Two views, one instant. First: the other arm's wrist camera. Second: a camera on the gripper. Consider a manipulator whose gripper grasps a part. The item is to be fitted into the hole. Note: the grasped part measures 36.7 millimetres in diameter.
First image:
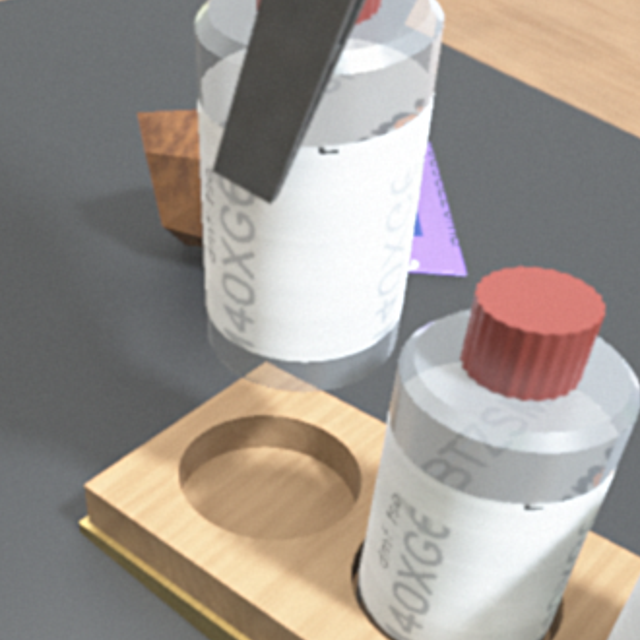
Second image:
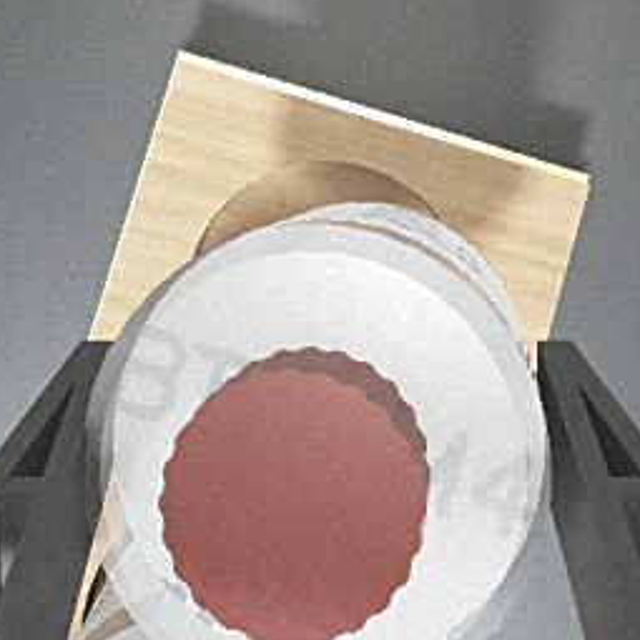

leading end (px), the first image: (300, 335)
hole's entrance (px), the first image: (269, 473)
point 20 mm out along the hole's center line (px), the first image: (274, 402)
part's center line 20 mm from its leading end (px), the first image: (305, 250)
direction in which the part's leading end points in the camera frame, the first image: [0.07, 0.66, 0.75]
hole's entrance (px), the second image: (325, 304)
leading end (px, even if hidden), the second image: (367, 357)
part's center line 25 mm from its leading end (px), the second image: (350, 390)
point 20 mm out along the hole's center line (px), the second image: (325, 320)
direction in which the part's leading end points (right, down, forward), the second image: [0.10, 0.13, 0.99]
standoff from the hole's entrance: 34.1 mm
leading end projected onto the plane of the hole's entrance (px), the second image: (360, 323)
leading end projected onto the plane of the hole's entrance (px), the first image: (288, 463)
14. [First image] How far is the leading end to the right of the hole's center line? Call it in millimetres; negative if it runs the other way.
4.1
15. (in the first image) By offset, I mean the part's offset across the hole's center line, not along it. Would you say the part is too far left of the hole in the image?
No
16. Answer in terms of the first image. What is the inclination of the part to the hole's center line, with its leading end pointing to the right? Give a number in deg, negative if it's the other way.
2
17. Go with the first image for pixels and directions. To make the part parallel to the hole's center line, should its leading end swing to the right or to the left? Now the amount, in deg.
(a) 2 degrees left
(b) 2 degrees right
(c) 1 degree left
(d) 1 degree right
a
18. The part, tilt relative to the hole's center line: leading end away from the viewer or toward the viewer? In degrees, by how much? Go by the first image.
5 degrees away
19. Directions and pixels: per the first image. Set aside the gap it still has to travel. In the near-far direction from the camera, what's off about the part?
It's too far from the camera.
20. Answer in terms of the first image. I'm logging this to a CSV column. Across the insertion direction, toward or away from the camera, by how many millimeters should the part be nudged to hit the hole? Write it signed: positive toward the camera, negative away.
3.8
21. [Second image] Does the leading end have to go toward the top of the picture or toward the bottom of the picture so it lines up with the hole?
up
